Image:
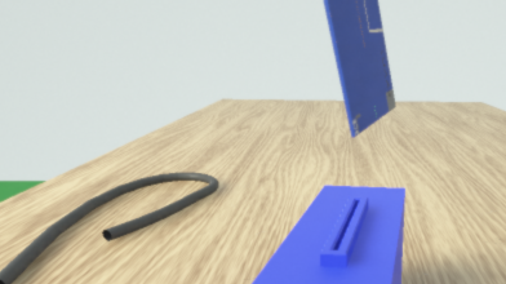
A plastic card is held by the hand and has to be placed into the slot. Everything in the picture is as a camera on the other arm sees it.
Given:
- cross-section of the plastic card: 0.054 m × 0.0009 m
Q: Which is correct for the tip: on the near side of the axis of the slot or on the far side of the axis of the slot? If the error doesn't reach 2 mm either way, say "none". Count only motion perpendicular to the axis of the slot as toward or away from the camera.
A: near side

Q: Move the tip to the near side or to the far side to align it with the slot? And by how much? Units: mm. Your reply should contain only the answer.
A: far side, 4 mm
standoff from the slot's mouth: 28 mm
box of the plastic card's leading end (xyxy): [353, 107, 395, 136]
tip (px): [377, 120]

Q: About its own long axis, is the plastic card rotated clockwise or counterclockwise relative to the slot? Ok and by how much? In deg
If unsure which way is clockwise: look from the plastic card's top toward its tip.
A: clockwise, 7°
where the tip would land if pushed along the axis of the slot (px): [375, 224]
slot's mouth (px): [348, 220]
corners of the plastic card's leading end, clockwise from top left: [353, 136], [392, 108], [395, 107], [356, 136]

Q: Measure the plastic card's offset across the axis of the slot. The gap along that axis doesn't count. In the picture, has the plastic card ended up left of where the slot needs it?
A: No
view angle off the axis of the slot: 74°

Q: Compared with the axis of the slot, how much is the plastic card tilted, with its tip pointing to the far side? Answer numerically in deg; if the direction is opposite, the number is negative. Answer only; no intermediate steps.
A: -1
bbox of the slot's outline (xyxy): [332, 199, 359, 248]

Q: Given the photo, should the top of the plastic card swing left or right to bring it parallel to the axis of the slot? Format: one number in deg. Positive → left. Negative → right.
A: -12

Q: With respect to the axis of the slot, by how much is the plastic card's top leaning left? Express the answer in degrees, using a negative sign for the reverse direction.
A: 12
